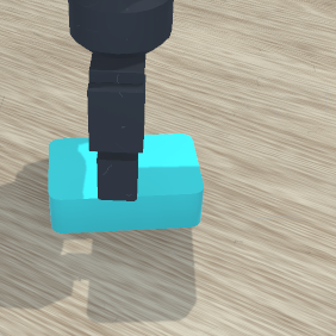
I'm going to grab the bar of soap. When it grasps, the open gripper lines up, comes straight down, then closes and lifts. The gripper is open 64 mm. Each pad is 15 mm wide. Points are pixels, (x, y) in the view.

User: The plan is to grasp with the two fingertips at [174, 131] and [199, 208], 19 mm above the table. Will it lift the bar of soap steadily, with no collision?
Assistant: Yes
